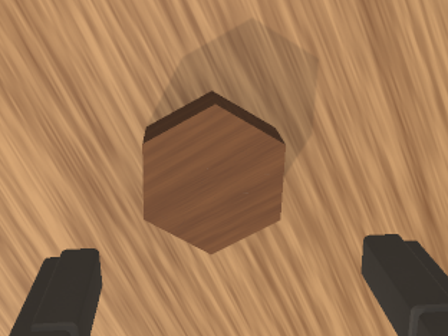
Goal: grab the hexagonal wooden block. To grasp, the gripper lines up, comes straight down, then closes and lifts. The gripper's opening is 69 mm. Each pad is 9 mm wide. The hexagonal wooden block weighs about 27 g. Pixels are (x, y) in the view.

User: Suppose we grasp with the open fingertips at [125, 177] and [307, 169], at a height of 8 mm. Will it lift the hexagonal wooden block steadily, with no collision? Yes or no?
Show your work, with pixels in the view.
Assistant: Way in: clear.
The fingers overlap it by 13 mm from their tips.
Width at the pads: 49 mm
Once gripped, the pads press on it head-on.
Weight: about 27 g
Center of mass: [211, 172], 2 mm horizontally from the middle of where it's gripped
The pads can hold that.
Answer: Yes
